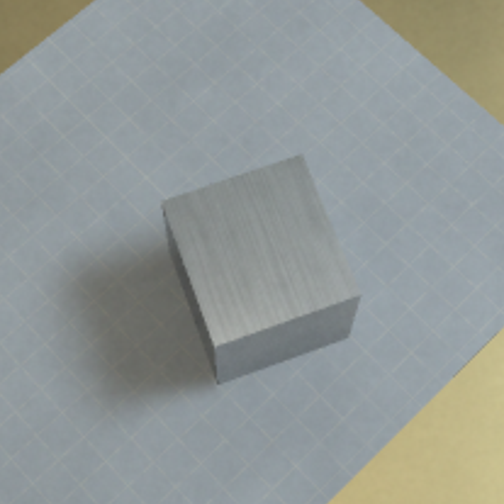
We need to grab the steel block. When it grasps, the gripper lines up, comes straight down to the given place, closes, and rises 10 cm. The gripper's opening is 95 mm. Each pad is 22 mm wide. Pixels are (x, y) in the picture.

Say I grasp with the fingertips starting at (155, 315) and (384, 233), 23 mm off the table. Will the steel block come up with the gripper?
Yes.
